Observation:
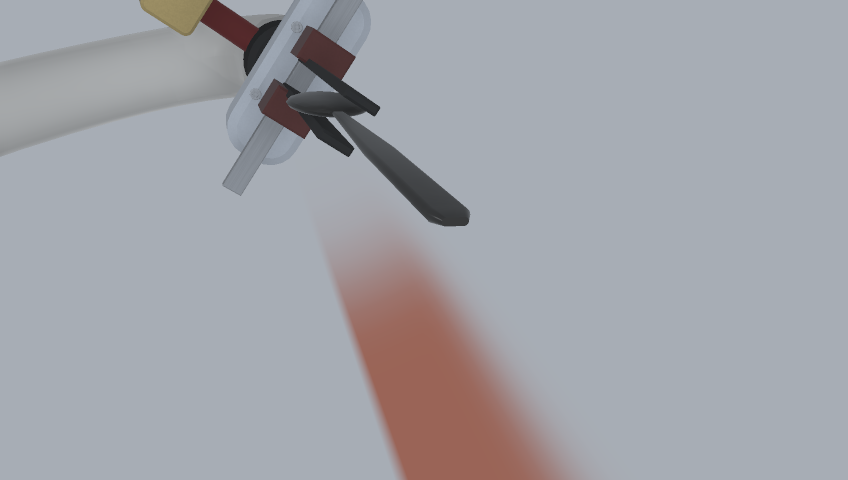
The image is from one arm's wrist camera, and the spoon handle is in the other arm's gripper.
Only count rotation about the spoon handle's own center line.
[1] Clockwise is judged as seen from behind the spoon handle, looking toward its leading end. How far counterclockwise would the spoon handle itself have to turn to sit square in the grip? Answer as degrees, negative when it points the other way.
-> +31.8
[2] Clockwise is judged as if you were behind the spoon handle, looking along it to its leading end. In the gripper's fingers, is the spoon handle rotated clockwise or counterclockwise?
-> clockwise
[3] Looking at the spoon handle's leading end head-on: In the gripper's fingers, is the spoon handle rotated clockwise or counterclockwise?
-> counterclockwise
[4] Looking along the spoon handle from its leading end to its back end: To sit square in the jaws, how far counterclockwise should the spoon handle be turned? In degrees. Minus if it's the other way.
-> -31.8
